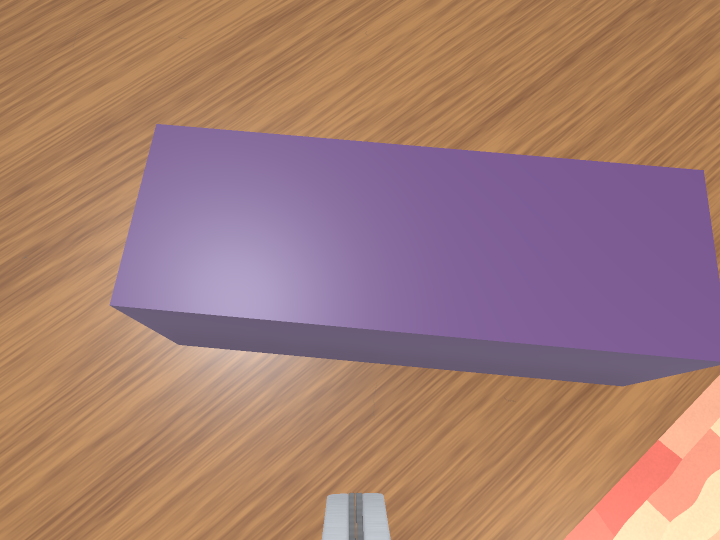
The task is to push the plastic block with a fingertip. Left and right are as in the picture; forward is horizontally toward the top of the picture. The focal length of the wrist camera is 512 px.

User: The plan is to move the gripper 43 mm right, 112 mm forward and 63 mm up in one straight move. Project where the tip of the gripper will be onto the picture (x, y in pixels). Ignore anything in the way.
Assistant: (537, 9)

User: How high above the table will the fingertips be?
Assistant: 78 mm

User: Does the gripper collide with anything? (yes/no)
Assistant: yes

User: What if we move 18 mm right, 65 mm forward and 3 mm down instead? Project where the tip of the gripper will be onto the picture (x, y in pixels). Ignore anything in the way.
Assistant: (410, 282)

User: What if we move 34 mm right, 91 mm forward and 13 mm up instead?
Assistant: (462, 191)
